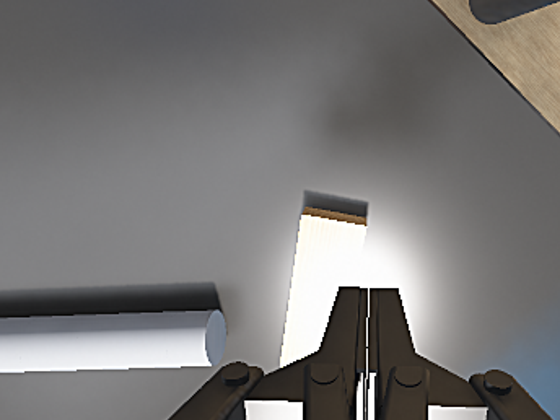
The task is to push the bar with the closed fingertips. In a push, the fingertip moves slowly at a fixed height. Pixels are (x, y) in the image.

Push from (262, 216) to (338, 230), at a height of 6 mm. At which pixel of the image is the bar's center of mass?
(320, 300)

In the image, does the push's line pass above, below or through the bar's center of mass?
Above it

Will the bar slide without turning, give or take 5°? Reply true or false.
false
